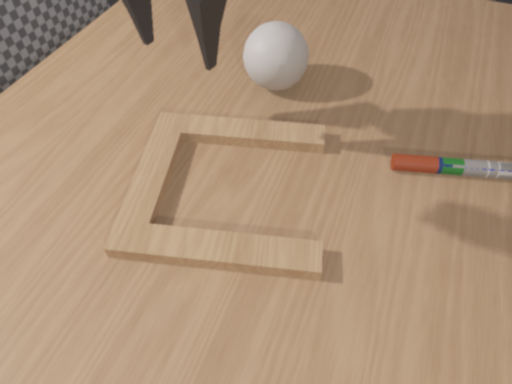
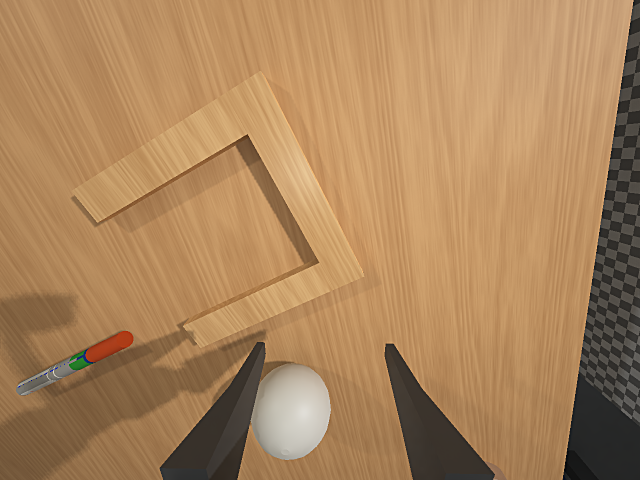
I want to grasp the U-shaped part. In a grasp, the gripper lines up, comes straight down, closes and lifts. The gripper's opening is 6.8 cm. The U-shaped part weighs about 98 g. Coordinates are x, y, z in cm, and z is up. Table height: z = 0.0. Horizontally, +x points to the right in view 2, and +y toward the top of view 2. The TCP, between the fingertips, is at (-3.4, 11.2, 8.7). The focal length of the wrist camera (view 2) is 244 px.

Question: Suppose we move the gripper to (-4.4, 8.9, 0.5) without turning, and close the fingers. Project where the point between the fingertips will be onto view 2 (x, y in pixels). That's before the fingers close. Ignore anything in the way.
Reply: (313, 302)

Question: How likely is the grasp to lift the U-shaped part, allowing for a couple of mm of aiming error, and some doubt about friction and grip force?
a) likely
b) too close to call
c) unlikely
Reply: c
